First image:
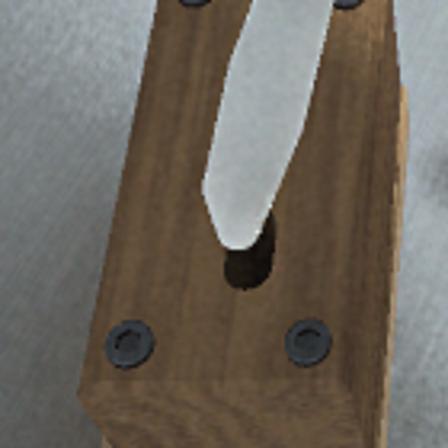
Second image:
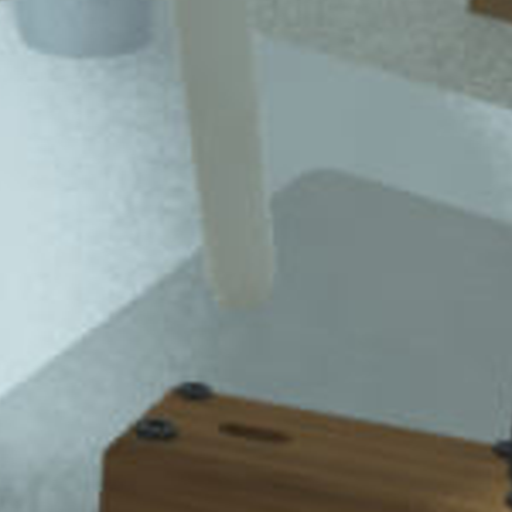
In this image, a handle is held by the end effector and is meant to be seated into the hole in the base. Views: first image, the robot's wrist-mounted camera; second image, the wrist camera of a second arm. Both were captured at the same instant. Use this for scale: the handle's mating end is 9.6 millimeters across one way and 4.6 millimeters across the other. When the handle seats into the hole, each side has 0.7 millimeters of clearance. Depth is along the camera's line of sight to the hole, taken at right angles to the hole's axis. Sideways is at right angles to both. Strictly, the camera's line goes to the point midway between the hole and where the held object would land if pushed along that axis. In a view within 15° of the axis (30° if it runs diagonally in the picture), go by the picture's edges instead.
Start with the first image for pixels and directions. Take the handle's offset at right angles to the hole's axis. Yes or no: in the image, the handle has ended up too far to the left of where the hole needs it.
Yes

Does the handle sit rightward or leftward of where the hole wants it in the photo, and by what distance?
Leftward, 1.2 mm

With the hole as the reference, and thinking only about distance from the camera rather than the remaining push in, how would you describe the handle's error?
Closer to the camera than the target

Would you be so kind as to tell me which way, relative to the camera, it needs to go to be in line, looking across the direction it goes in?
Away from the camera

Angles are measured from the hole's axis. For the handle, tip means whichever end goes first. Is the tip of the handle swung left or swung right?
It's swung left.

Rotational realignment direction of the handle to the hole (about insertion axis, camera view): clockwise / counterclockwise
clockwise

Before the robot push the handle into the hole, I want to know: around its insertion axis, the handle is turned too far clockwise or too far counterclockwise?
Too far counterclockwise

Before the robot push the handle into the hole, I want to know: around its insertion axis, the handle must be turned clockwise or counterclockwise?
Clockwise

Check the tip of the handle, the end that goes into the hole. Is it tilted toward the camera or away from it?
Away from it

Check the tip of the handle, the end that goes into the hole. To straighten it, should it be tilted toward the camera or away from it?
Toward the camera

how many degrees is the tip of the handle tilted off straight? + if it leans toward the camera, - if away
-16°
